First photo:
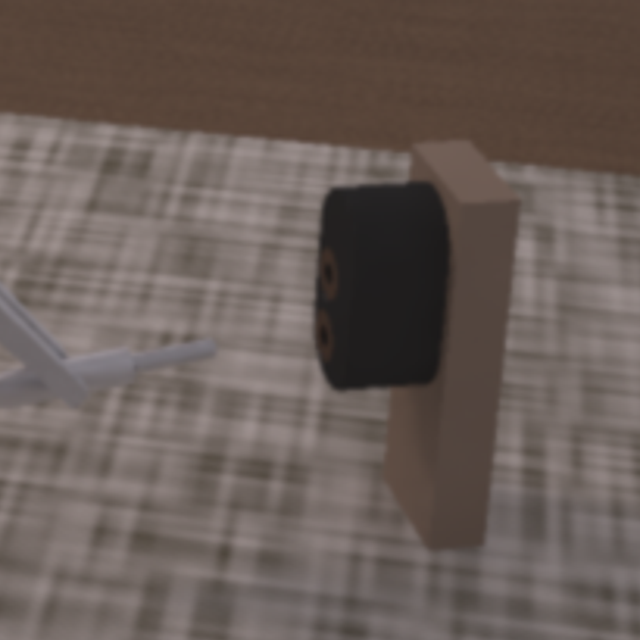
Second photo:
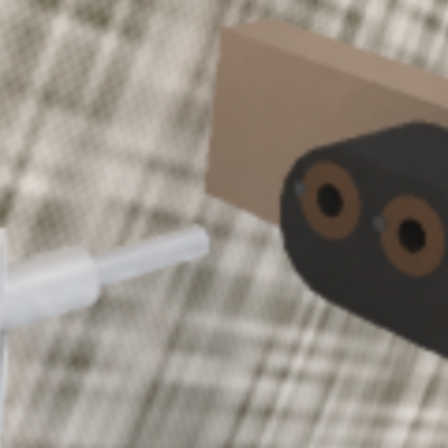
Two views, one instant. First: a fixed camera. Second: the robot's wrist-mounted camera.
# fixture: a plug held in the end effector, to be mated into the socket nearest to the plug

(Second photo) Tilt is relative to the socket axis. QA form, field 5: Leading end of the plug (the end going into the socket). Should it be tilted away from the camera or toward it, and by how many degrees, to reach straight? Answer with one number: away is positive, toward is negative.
7.1°

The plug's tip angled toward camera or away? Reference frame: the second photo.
toward
